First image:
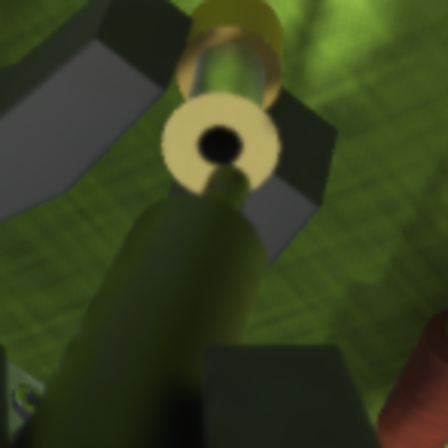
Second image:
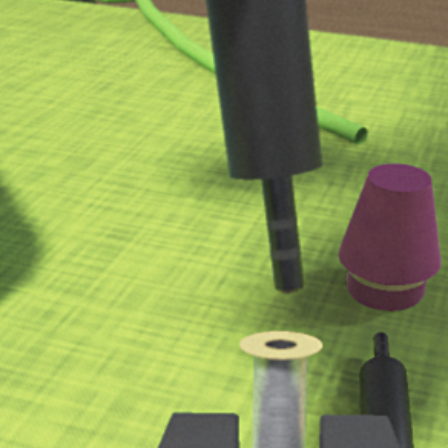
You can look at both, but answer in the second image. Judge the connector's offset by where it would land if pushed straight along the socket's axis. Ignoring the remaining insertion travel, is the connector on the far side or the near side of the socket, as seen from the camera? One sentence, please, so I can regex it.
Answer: It is on the far side.
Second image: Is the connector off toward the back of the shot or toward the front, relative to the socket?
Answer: Toward the back
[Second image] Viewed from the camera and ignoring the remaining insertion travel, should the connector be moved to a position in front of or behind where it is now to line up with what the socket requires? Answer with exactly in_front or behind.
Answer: in_front
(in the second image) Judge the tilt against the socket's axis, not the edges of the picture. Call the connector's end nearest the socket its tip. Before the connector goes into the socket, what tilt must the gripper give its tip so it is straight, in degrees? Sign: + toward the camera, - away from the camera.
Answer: +2°
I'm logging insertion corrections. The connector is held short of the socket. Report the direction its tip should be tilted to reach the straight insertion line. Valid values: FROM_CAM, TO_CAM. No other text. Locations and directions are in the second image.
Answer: TO_CAM
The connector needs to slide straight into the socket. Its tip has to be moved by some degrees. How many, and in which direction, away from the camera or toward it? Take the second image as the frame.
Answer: 2 degrees, toward the camera.
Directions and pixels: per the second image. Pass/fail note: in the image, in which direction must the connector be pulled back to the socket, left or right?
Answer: Left
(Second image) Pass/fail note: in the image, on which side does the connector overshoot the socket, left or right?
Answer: Right
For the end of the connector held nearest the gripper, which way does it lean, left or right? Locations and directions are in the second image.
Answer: left
